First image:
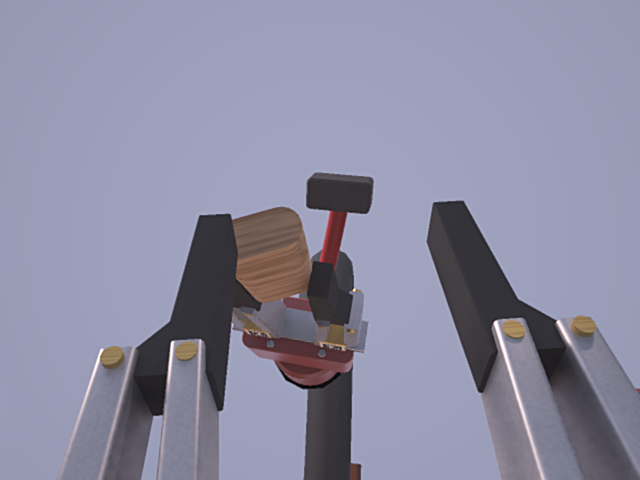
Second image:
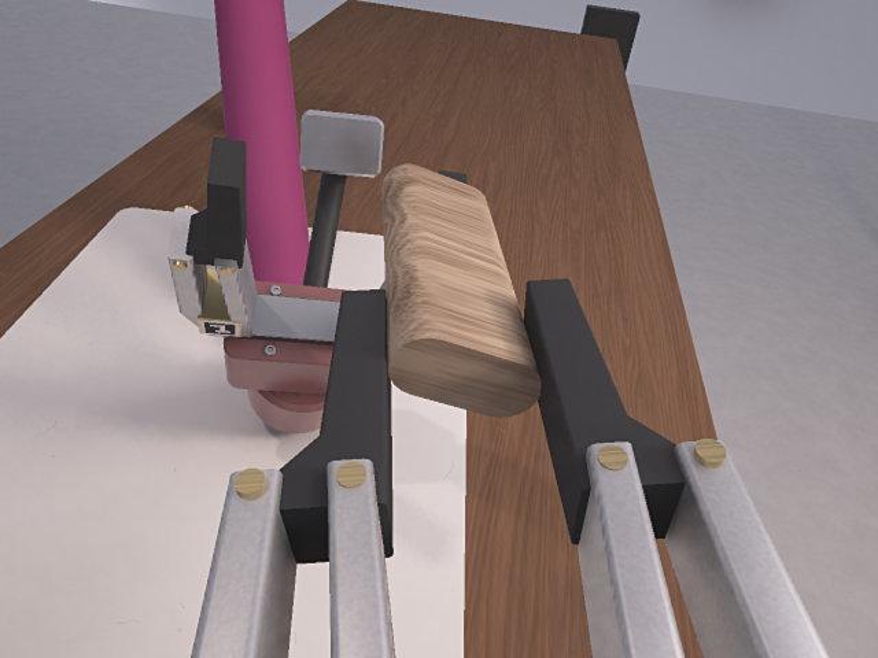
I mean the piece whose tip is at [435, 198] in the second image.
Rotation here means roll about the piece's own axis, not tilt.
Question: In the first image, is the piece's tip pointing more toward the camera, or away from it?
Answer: Toward
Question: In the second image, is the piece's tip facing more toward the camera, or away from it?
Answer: Away
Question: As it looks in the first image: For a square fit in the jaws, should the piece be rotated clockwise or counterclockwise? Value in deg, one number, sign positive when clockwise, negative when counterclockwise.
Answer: 26
